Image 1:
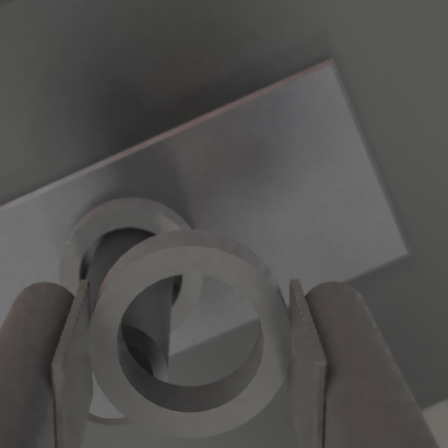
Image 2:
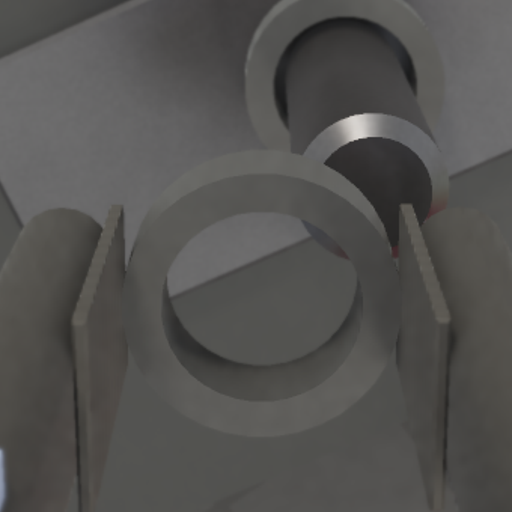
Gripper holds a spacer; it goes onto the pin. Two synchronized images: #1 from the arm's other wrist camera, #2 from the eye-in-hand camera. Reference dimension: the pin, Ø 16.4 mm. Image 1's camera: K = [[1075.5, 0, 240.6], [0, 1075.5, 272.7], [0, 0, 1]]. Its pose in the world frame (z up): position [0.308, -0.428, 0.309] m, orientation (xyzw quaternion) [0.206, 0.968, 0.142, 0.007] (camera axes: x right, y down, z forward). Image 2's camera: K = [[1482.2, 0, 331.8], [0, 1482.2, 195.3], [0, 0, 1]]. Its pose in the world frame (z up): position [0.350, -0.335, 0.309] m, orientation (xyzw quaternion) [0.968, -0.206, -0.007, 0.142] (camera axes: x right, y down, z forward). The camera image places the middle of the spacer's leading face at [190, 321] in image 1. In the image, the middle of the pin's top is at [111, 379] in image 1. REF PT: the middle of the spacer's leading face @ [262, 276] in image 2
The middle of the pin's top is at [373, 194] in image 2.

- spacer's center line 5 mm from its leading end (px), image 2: [262, 293]
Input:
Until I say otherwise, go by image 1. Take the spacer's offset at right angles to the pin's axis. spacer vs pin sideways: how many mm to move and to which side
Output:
10.5 mm, left
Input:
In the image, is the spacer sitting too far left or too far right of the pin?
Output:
Right
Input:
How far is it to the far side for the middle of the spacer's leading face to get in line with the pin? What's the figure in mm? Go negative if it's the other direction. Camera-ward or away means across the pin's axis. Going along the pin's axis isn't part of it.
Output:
10.1
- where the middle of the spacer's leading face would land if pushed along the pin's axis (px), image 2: [262, 276]
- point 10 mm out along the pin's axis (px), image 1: [106, 406]
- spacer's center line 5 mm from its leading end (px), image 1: [190, 333]
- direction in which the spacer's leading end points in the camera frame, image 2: [-0.05, -0.28, 0.96]
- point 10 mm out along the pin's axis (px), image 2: [380, 222]
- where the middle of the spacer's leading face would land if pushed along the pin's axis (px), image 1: [190, 321]
